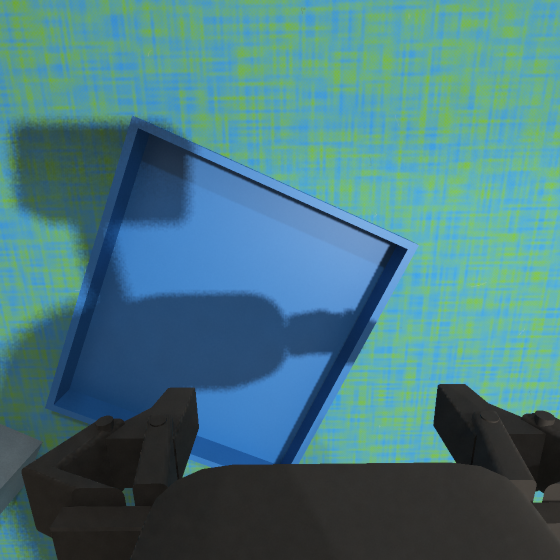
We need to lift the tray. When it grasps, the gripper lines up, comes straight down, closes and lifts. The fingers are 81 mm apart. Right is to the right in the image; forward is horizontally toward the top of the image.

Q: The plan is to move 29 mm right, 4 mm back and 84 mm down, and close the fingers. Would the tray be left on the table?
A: No

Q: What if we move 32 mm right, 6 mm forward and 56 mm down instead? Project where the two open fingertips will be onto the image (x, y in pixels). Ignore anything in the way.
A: (289, 327) and (457, 324)

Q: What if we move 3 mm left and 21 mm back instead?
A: (192, 460) and (419, 458)

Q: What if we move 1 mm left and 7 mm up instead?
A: (188, 422) and (441, 419)

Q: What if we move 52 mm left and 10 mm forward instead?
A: (41, 383) and (283, 380)
